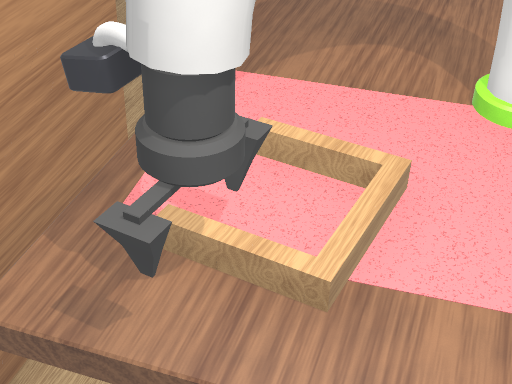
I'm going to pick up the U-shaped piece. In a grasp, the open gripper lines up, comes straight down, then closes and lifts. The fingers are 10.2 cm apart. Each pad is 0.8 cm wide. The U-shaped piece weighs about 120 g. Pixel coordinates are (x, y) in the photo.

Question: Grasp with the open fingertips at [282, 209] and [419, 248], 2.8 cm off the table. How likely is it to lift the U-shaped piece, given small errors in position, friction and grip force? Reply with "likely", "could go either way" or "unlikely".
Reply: could go either way
